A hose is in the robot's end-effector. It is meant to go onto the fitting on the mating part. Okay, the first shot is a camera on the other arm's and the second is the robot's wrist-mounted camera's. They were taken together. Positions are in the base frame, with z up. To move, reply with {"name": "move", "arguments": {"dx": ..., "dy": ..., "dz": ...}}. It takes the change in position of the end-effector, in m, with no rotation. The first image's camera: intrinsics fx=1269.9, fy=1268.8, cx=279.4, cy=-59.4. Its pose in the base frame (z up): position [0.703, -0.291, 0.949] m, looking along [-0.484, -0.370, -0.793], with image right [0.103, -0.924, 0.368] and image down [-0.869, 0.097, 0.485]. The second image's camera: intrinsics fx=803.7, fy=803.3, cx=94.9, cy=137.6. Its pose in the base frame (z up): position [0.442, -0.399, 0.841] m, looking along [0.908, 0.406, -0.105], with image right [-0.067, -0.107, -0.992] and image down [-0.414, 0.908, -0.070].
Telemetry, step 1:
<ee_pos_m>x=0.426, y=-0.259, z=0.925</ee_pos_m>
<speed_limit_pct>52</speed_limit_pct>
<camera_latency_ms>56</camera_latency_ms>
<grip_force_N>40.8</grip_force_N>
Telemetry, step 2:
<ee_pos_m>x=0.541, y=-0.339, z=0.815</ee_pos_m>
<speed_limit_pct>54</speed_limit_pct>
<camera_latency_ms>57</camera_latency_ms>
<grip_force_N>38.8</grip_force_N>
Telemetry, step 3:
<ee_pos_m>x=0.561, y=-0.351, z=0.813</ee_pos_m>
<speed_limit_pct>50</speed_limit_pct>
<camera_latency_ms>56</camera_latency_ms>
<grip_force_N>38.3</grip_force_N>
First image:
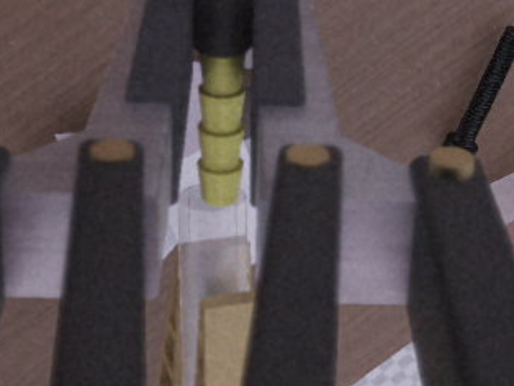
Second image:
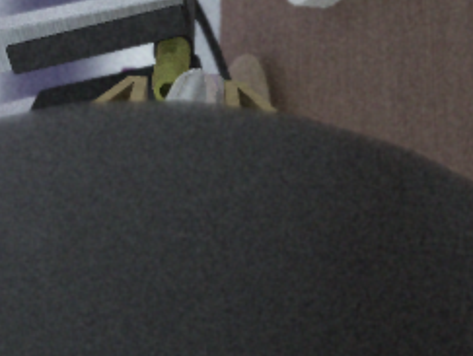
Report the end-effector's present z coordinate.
0.813
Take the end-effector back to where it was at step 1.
{"name": "move", "arguments": {"dx": -0.135, "dy": 0.092, "dz": 0.112}}
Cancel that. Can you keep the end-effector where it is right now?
{"name": "move", "arguments": {"dx": 0.000, "dy": 0.000, "dz": 0.000}}
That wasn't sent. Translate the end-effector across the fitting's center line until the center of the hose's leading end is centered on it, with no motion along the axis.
{"name": "move", "arguments": {"dx": 0.001, "dy": 0.001, "dz": 0.006}}
